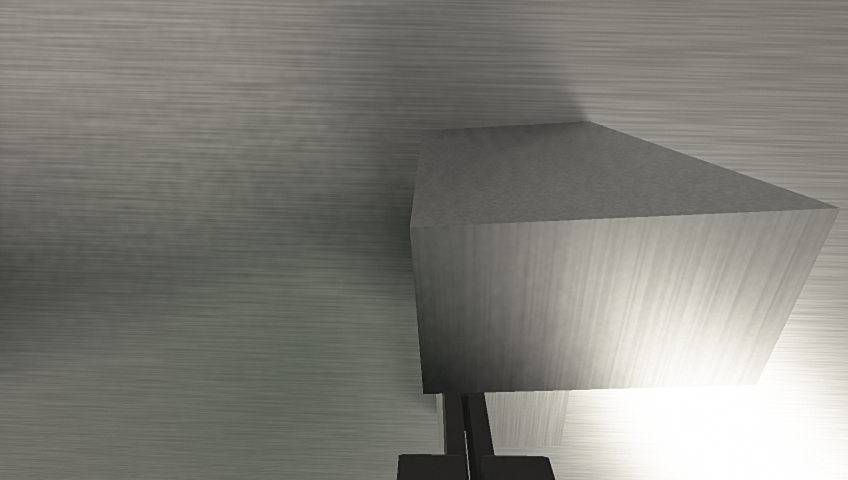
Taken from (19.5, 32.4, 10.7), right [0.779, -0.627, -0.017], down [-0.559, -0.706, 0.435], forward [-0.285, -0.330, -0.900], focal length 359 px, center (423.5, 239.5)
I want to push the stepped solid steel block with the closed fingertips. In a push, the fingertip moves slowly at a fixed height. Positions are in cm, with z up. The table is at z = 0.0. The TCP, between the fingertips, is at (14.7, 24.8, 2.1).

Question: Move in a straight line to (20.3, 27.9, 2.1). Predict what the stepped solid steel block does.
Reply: It slides along with almost no turn.

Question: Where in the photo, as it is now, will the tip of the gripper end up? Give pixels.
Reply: (564, 199)

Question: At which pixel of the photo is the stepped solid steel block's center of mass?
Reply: (515, 284)
